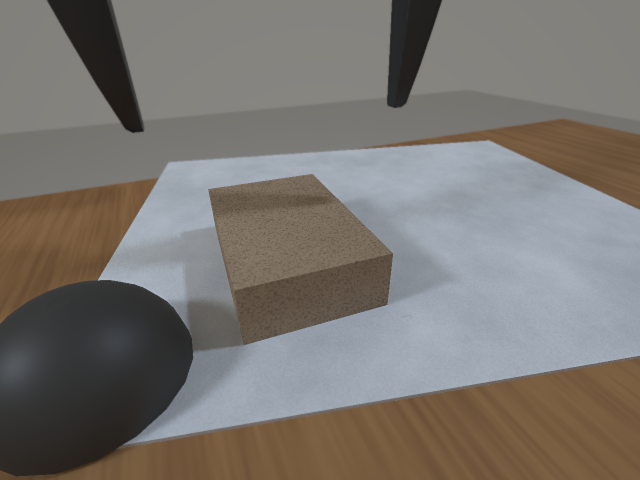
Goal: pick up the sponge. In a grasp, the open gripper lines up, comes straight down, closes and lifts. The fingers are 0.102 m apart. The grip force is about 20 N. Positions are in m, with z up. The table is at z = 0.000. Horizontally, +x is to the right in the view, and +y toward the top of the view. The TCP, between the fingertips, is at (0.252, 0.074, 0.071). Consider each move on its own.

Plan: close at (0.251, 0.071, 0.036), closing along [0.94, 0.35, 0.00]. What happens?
The fingers miss it, and close on air.

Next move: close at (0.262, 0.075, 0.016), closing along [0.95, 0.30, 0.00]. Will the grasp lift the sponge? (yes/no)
yes

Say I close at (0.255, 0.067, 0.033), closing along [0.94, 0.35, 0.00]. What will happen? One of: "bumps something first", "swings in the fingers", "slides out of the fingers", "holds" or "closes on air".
closes on air

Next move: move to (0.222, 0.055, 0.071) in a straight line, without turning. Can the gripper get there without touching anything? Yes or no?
Yes

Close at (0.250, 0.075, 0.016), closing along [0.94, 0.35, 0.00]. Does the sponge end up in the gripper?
Yes

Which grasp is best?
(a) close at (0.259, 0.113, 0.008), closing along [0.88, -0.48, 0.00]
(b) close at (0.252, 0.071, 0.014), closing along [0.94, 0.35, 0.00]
(b)

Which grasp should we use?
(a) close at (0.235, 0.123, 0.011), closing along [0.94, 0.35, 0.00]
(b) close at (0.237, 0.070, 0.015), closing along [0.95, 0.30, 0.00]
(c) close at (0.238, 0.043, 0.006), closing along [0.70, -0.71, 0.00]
(b)

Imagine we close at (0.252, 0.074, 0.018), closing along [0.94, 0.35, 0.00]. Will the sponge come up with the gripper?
Yes.

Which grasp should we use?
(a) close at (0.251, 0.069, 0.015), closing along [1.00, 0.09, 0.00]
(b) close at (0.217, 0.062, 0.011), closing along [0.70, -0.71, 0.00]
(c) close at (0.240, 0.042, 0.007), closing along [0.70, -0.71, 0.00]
(a)

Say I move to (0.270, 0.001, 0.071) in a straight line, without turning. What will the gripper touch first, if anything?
Nothing
